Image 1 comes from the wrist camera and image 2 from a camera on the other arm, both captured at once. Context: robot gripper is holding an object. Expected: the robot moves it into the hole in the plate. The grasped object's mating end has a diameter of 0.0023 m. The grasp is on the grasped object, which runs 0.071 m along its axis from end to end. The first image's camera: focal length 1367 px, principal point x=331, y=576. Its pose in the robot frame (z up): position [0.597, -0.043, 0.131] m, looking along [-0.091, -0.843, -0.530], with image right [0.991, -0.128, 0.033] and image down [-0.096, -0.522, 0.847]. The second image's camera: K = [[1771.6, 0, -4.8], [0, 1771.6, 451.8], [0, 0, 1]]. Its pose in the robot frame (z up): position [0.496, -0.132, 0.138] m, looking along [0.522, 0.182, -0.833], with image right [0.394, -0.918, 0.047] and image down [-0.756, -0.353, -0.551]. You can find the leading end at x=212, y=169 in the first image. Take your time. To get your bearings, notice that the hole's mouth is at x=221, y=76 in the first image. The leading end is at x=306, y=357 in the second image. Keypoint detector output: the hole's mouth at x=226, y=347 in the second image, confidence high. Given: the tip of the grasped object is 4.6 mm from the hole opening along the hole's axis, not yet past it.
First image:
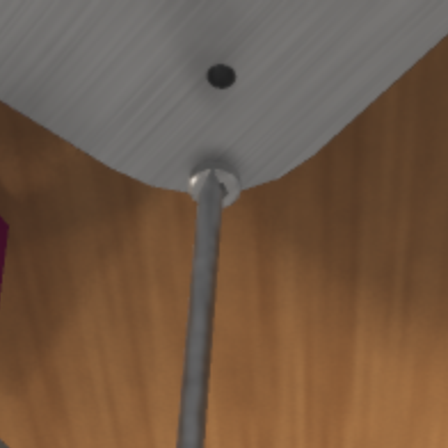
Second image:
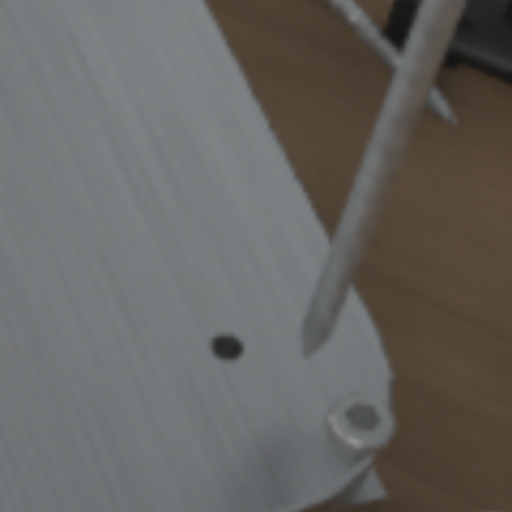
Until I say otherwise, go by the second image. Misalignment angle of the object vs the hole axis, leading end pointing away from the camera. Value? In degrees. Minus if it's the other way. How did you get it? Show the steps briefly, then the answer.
If it were straight, the object would be seen about 38° from end-on
It's seen about 35° from end-on
Its tail end leans 38 - 35 = 3° closer to the camera, so its leading end points farther from the camera
Answer: +3
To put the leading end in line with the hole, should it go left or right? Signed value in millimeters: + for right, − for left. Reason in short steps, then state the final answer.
Leading end at x=306, y=357, hole at x=226, y=347
Gap along the axis ≈ 4.6 mm
Pushed straight in, it lands at x=294, y=393
Its miss has a component of 77.7 px right
Scale that way ≈ 13.2 px/mm
Offset = 77.7 / 13.2 = 5.9 mm
Answer: -5.9
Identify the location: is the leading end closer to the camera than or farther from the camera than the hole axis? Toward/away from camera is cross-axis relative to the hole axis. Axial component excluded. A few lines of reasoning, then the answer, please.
The second image: leading end at x=306, y=357, hole at x=226, y=347
The first image: leading end at x=212, y=169, hole at x=221, y=76
Let g be the gap along the axis, d the offset away from the second image's camera, and s the offset to the right in the second image
s ≈ 5.9 mm
In the second image it looks 0.7 mm out along the axis: 0.62 g + 0.79 d - 0.03 s = 0.7
In the first image it looks 7.9 mm out along the axis: 0.61 g - 0.24 d + 0.75 s = 7.9
Solving: g = 4.7 mm, d = -2.6 mm
Answer: closer
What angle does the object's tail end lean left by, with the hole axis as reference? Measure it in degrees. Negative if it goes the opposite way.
-2
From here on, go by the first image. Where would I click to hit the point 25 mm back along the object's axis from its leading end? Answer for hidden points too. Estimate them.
x=194, y=391
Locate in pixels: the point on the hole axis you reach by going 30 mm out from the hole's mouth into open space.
x=217, y=333
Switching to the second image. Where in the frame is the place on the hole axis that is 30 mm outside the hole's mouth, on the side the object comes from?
x=301, y=61
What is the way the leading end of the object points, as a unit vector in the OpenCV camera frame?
[-0.06, 0.50, 0.87]
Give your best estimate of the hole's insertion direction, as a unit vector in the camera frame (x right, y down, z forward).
[-0.05, 0.55, 0.83]
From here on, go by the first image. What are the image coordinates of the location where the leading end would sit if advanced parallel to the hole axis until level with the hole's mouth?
x=213, y=134
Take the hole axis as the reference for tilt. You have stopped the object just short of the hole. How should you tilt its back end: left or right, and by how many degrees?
Right, 3°
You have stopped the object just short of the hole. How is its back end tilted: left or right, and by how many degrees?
Left, 3°
